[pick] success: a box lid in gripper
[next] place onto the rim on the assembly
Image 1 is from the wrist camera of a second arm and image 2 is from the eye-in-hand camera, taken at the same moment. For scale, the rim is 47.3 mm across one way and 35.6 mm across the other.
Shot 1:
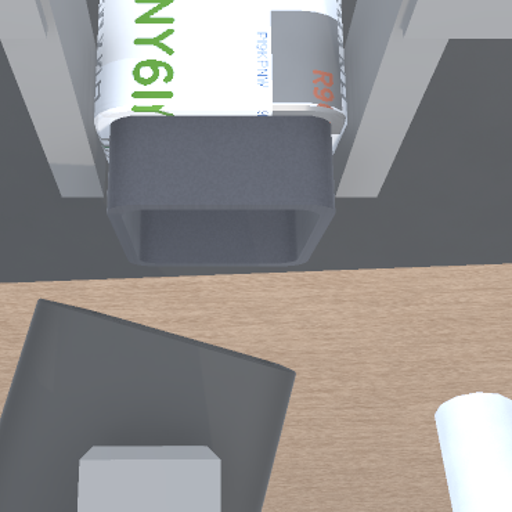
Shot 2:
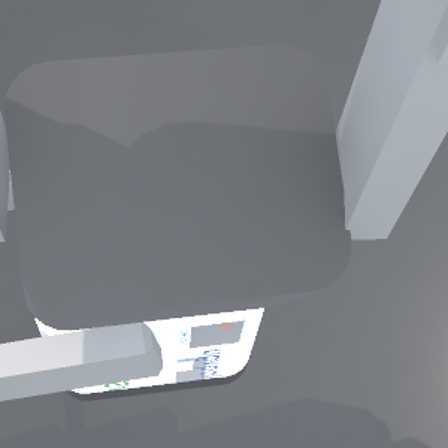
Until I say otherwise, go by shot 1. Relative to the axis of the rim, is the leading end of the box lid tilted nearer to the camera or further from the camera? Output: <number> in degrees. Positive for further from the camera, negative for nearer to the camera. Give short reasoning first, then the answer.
If it were straight, the box lid would be seen about 84° from end-on
It's seen about 91° from end-on
Its rear end leans 91 - 84 = 7° further from the camera, so its leading end points nearer to the camera
Final answer: -7

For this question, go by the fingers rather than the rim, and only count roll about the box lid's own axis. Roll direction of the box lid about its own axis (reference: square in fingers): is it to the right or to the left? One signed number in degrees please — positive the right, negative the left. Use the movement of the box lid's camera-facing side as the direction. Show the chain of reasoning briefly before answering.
Across its leading end, its midline runs from (64, 303) to (288, 367)
Square in the fingers, that would run from (62, 303) to (286, 367)
So it's rolled about 7° to the left
Final answer: -7

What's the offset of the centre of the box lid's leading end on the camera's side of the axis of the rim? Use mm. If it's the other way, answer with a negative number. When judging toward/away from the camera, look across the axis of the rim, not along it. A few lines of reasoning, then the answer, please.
Shot 1: leading end at (175, 335), rim at (219, 240)
Shot 2: leading end at (155, 213), rim at (143, 216)
Let g be the gap along the axis, d the offset away from shot 1's camera, and s the offset to the right in shot 1
s ≈ -7.7 mm
In shot 1 it looks 16.4 mm out along the axis: 0.97 g + 0.23 d + 0.01 s = 16.4
In shot 2 it looks 2.2 mm across the axis (right is positive): 1.0 d - 0.06 s = 2.2
Solving: g = 16.6 mm, d = 1.7 mm
Final answer: -1.7

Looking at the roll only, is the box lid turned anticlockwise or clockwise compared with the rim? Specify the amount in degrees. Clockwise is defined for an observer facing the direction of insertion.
anticlockwise, 1 degree

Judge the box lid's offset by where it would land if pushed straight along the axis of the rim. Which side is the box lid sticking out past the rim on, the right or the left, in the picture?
left

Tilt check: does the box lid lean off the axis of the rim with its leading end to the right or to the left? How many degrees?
right, 16 degrees

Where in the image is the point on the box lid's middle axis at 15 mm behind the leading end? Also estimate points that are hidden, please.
(150, 422)

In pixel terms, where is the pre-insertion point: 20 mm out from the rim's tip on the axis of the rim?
(219, 355)

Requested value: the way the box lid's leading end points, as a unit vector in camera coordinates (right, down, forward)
[0.27, -0.95, 0.18]

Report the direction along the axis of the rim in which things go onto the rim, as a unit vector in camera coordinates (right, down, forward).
[0.00, -0.95, 0.30]

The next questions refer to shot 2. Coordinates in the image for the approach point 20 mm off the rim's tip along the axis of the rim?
(141, 170)

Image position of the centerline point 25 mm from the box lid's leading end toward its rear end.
(175, 183)

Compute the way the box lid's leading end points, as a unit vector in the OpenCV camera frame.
[-0.13, 0.13, 0.98]

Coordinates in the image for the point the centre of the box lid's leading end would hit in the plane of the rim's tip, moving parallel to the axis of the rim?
(155, 249)

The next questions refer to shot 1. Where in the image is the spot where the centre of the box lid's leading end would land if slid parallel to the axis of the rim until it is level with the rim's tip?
(176, 242)

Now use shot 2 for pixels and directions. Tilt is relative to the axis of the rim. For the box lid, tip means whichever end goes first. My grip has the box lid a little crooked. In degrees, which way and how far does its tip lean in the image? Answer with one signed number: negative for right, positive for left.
8°

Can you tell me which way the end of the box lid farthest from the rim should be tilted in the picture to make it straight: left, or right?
Left

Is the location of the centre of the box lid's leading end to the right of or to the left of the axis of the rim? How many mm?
right, 2.3 mm
